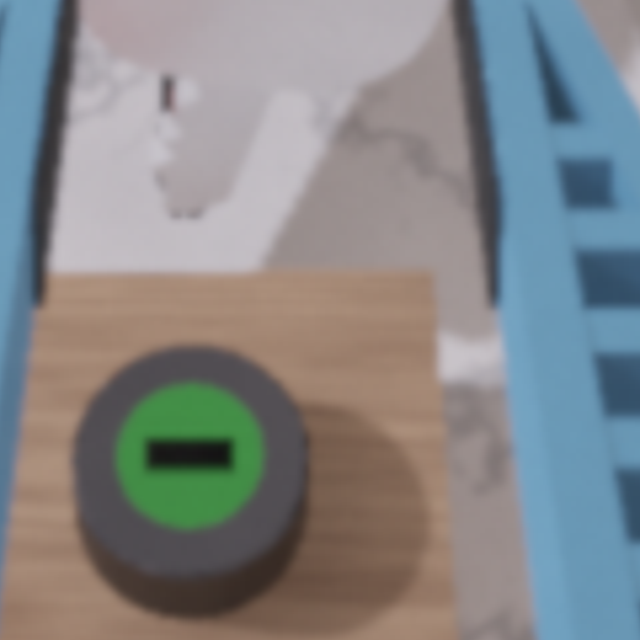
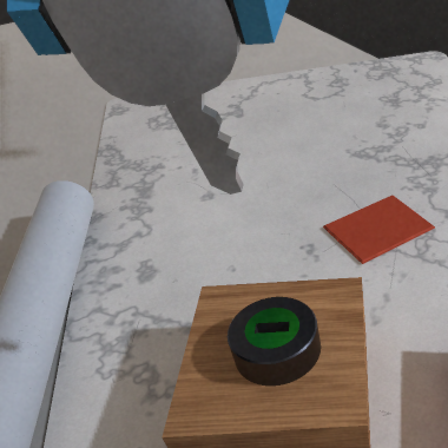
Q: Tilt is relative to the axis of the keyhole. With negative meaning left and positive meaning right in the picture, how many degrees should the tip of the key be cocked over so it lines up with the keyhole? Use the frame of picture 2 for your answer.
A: -12.2°

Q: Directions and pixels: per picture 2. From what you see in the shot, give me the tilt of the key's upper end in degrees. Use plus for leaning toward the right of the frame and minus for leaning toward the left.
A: -12.2°

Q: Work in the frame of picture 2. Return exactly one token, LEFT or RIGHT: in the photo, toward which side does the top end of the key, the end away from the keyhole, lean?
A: LEFT

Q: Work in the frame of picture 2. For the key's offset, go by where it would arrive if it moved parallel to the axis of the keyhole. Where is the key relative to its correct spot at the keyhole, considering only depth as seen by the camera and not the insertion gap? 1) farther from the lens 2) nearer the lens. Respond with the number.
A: 2

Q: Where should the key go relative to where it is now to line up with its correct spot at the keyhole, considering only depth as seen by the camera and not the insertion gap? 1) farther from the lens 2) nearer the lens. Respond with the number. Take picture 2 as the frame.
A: 1

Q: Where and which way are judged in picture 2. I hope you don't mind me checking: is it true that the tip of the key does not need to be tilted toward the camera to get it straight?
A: Yes
